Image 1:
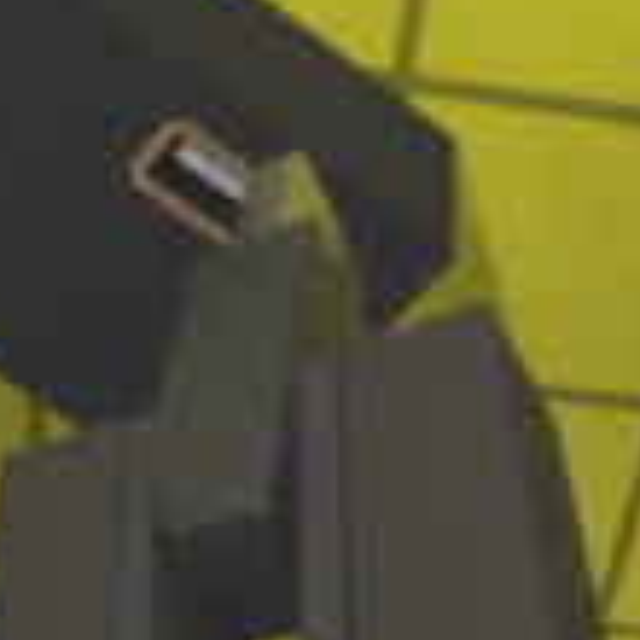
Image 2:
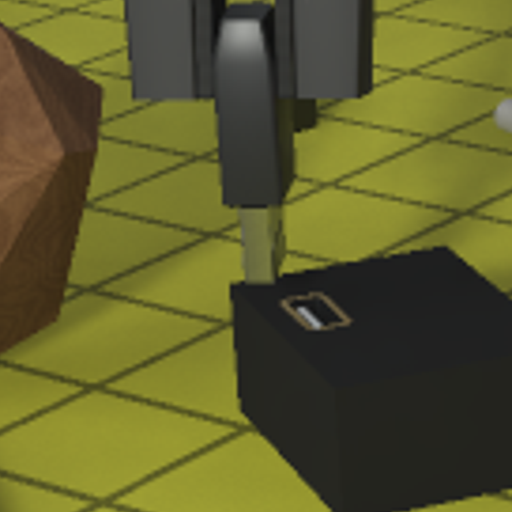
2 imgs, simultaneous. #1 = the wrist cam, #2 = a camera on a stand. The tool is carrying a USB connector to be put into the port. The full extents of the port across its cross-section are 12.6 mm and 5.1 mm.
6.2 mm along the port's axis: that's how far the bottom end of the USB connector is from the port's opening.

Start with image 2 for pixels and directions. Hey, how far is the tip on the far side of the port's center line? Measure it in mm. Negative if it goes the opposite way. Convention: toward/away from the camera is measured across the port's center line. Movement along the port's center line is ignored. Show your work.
Image 2: tip at (265, 269), port at (315, 312)
Image 1: tip at (307, 223), port at (222, 196)
Let g be the gap along the axis, d the offset away from image 2's camera, and s the offset to the right in image 2
s ≈ -6.9 mm
In image 2 it looks 6.8 mm out along the axis: 0.94 g + 0.35 d = 6.8
In image 1 it looks 6.8 mm across the axis (right is positive): 0.75 d - 0.66 s = 6.8
Solving: g = 6.1 mm, d = 3.0 mm
Answer: 3.0
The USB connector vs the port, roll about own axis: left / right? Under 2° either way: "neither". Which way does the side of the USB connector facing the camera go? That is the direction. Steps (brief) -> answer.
Across its tip, its midline runs from (250, 269) to (280, 269)
Matched to the port, that would run from (251, 271) to (280, 266)
So it's rolled about 27° left
Answer: left
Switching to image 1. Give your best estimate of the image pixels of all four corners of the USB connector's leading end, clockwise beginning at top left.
(246, 169), (300, 149), (366, 275), (313, 293)
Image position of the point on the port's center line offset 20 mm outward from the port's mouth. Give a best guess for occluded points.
(186, 339)
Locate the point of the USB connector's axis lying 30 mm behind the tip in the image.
(266, 475)
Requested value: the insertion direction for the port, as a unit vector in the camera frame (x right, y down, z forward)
[0.09, -0.43, 0.90]
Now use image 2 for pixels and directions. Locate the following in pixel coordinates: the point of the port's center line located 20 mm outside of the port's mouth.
(306, 184)
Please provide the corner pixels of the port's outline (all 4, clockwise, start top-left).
(285, 301), (317, 295), (346, 322), (313, 328)
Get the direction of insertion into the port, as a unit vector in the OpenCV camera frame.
[0.02, 0.93, 0.36]
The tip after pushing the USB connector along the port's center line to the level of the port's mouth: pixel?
(268, 308)
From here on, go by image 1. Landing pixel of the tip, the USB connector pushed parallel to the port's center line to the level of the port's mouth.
(313, 183)
